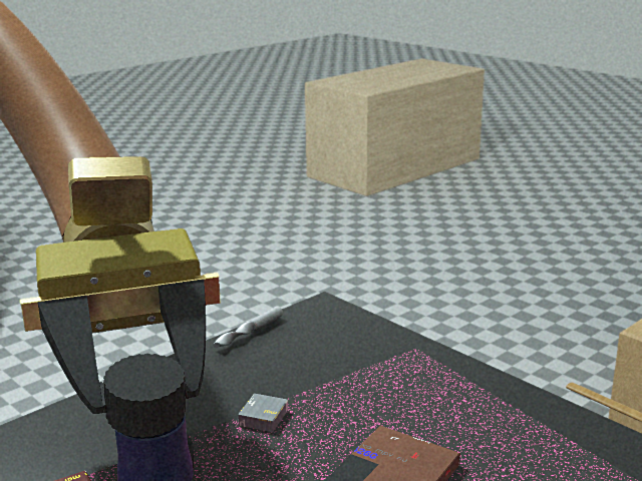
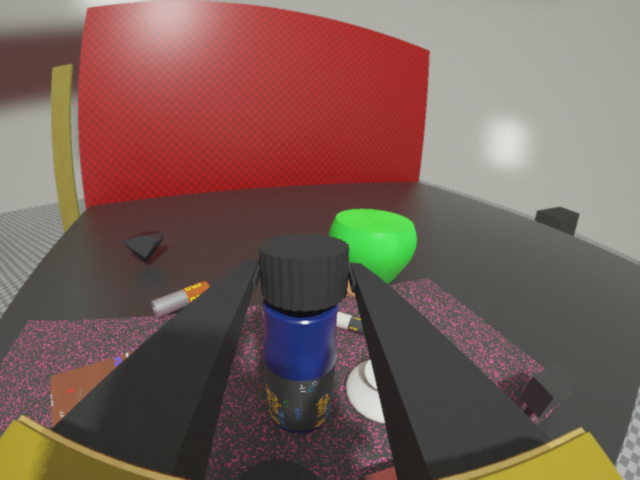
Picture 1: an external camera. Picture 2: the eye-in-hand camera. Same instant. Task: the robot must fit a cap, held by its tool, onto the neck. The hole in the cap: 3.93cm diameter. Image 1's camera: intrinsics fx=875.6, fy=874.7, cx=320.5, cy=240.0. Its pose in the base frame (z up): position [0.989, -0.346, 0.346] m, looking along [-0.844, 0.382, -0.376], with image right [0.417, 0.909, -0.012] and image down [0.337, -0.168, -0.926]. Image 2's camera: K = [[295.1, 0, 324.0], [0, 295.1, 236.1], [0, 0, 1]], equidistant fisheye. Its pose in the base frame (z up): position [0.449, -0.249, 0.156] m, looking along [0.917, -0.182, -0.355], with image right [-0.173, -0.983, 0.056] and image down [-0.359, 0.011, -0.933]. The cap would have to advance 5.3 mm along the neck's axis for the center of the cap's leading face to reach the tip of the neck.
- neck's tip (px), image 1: [150, 419]
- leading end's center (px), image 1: [145, 411]
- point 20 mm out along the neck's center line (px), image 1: [146, 387]
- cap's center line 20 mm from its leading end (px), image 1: [144, 382]
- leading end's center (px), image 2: [304, 290]
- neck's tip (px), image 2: [300, 299]
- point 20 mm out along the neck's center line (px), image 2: [301, 264]
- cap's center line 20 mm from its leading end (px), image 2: [304, 252]
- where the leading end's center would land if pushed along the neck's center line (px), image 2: [304, 299]
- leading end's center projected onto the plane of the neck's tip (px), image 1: [146, 419]

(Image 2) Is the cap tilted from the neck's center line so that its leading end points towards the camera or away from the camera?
towards

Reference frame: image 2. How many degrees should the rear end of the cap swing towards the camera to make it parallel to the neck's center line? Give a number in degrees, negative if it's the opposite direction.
6

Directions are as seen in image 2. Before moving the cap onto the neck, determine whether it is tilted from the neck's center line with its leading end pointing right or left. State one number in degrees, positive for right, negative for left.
2

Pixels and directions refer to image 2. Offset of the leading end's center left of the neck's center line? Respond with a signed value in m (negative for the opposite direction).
-0.0018

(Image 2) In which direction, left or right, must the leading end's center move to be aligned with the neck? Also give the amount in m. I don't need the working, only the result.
left, 0.0018 m

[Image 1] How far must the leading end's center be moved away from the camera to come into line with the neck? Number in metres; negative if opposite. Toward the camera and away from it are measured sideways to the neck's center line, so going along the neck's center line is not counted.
0.0002
